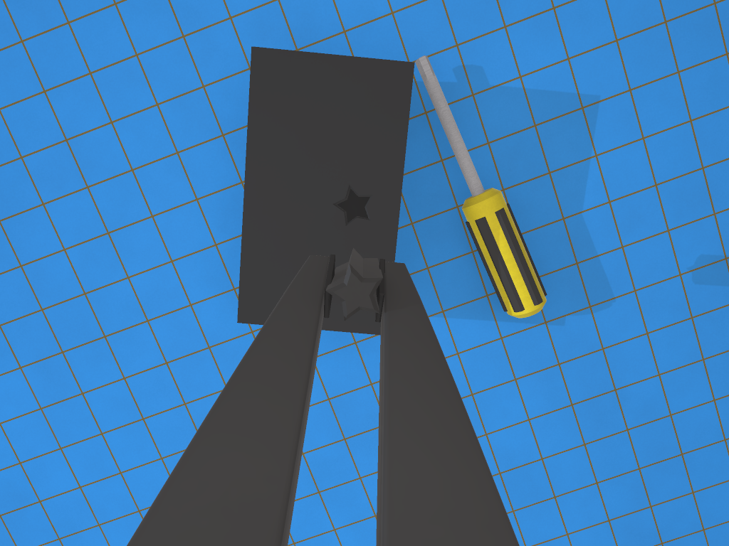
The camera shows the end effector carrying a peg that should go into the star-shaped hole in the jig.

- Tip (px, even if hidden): (358, 269)
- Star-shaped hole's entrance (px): (354, 206)
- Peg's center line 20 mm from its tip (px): (357, 278)
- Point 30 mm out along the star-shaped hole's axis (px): (352, 205)
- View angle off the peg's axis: 8 degrees
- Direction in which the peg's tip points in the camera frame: [0.00, -0.15, 0.99]

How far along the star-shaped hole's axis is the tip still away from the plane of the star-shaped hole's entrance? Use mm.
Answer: Unclear from nearly end-on: probably 17 to 36 mm. A side view would settle it.
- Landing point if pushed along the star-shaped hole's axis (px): (358, 259)
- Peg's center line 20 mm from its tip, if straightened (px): (357, 277)

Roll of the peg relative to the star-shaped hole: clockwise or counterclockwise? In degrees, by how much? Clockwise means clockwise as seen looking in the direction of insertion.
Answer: 0 degrees

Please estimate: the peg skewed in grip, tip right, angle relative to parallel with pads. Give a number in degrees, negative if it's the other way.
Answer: 0

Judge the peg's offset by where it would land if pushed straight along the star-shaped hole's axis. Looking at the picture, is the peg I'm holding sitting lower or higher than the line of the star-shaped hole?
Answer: lower

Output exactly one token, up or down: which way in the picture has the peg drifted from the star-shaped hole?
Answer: down
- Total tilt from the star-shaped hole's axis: 0 degrees
